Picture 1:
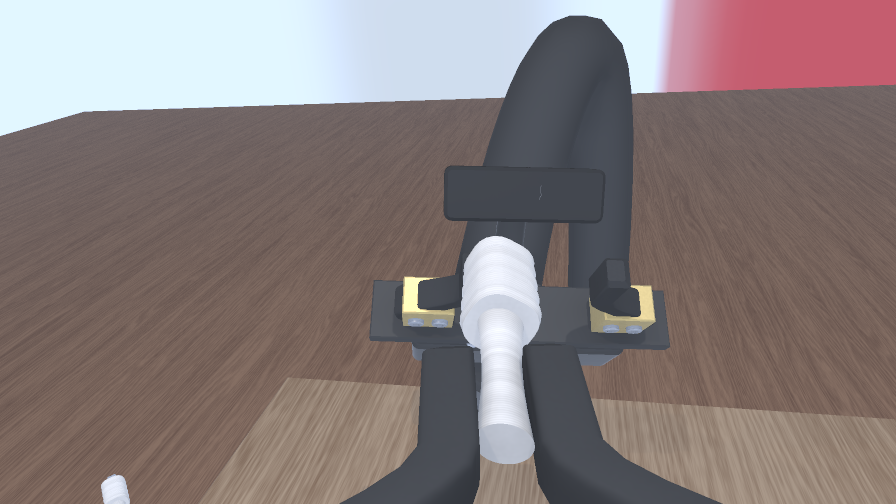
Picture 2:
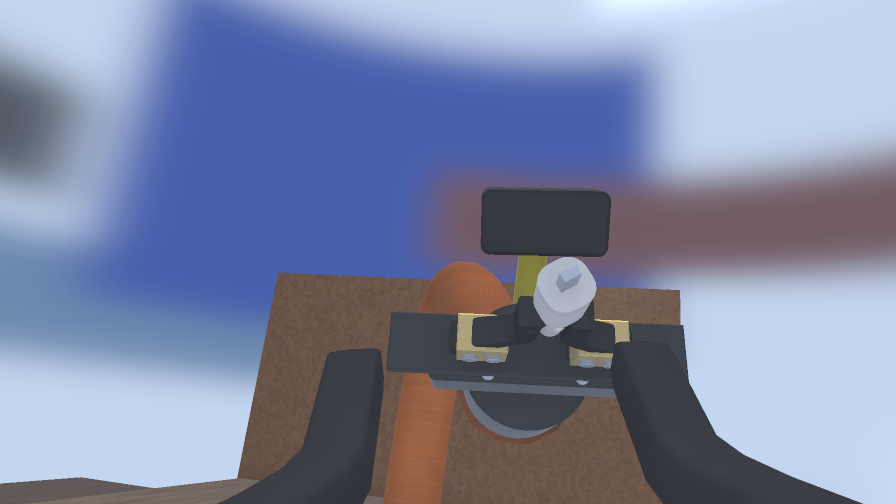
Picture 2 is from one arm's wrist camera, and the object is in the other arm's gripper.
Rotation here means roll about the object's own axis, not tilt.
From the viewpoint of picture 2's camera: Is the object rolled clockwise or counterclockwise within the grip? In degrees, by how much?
30.2° counterclockwise
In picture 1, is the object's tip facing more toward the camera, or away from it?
away
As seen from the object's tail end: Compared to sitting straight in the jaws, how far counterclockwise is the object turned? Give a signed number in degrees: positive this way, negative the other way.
-30.2
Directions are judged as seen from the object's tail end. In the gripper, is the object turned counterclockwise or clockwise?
clockwise
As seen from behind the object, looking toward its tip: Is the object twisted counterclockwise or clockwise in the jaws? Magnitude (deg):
30.2° clockwise
